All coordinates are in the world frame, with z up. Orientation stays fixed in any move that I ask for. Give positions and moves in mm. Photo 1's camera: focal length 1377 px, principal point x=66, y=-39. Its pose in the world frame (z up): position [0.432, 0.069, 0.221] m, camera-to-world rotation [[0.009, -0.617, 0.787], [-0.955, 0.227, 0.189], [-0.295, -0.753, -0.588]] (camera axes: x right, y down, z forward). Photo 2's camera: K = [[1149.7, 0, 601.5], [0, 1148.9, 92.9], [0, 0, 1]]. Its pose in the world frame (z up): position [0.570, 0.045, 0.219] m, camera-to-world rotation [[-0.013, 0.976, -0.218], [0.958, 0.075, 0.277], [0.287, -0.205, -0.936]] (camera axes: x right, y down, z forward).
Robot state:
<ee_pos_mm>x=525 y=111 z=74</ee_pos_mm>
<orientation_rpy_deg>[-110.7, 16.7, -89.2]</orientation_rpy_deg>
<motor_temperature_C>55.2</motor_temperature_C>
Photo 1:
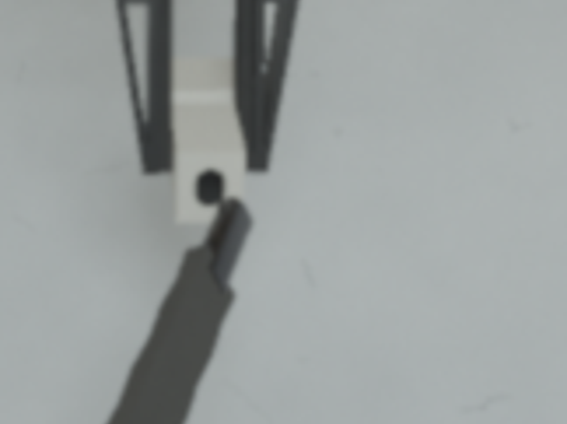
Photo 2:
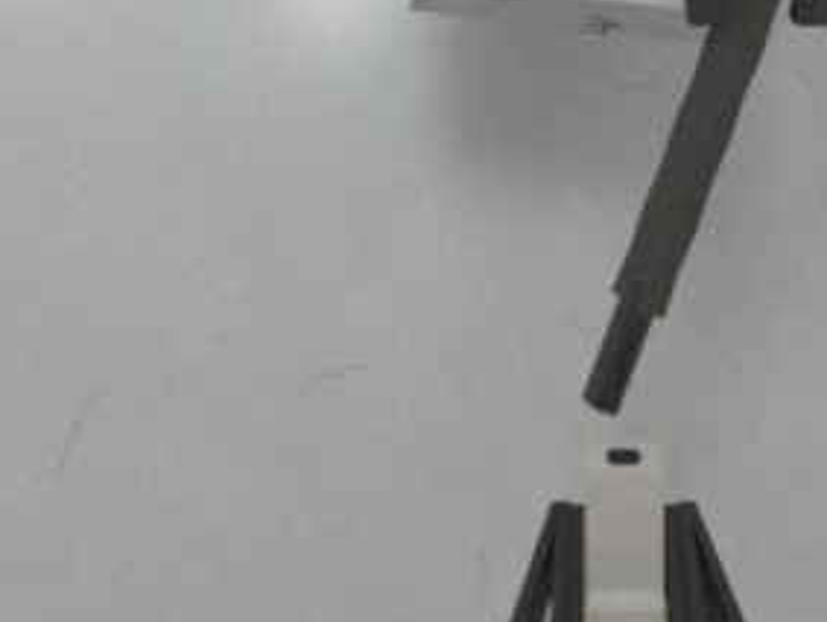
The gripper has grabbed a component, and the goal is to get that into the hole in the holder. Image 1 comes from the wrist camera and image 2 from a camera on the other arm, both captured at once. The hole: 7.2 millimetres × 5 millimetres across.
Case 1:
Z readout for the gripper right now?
74
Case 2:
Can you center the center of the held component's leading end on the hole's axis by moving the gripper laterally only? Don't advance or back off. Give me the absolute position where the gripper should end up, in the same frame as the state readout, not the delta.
x=525 y=114 z=75
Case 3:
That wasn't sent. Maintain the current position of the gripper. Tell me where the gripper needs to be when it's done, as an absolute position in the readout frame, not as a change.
x=525 y=111 z=74
